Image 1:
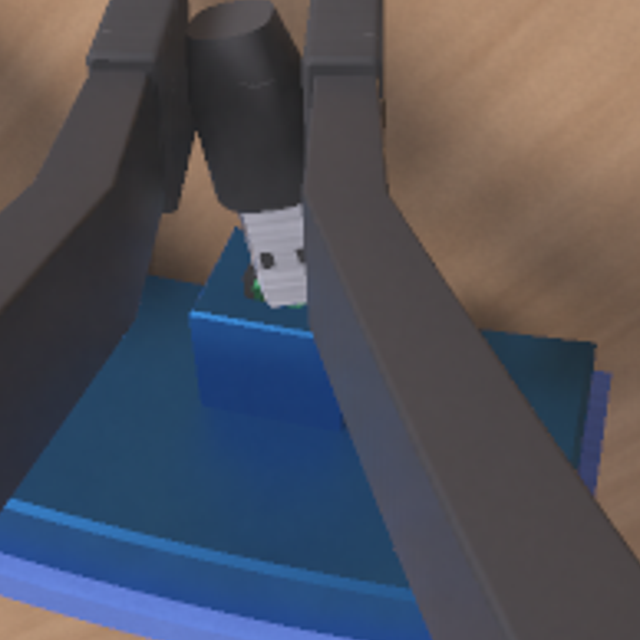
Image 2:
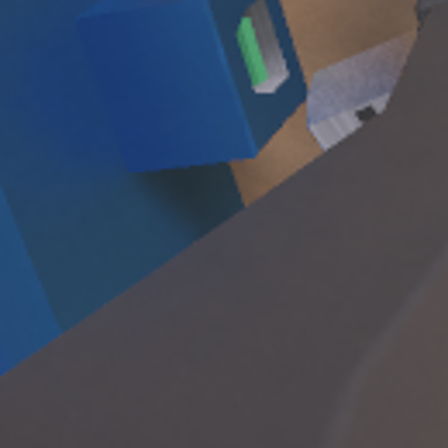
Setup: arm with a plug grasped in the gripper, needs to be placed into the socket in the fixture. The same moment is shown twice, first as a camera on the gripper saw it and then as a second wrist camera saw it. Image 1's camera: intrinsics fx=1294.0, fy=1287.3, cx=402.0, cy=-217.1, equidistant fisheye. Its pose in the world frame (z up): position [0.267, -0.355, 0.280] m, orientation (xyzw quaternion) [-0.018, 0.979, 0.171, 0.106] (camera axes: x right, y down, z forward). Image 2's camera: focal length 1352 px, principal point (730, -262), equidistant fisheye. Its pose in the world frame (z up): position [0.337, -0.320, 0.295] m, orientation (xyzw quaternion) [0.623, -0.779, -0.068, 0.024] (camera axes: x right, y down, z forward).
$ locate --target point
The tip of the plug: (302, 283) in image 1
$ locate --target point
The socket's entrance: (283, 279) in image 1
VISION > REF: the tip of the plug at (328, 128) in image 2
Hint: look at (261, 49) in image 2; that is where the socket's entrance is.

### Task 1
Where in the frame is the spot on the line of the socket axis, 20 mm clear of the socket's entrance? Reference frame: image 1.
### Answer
(273, 132)
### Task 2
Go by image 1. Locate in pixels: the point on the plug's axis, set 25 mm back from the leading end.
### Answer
(241, 61)
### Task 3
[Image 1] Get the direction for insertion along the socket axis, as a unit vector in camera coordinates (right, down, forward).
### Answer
[0.00, 0.94, 0.34]
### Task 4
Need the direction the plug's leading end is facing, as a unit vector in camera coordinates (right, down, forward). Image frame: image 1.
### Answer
[0.19, 0.96, 0.23]
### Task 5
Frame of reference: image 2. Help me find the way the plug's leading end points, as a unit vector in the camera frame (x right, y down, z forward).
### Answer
[-0.91, 0.42, 0.03]
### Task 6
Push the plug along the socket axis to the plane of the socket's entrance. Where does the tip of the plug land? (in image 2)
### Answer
(240, 140)
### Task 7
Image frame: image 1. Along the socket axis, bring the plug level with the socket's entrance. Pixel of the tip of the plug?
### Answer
(306, 349)
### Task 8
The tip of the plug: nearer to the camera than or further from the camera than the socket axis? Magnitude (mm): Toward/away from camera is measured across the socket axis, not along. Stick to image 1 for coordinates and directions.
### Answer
nearer, 11 mm
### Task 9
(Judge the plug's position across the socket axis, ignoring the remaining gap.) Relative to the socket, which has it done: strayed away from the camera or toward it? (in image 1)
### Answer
toward
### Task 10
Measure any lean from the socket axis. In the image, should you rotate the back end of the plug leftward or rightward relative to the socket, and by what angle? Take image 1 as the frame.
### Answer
Rightward, 10.0°
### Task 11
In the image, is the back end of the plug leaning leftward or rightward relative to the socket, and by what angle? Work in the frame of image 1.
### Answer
Leftward, 10.0°
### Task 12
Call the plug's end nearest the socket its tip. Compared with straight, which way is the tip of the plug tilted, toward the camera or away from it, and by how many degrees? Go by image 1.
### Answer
Toward the camera, 7.6°
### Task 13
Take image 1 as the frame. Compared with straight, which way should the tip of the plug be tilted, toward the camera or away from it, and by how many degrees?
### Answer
Away from the camera, 7.6°
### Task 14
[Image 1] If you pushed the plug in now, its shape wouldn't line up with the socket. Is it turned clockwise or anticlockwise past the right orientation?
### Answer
It's turned anticlockwise past it.
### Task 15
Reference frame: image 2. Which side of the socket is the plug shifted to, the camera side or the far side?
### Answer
The camera side, 8 mm.
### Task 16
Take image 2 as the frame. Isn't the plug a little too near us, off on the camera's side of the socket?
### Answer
Yes
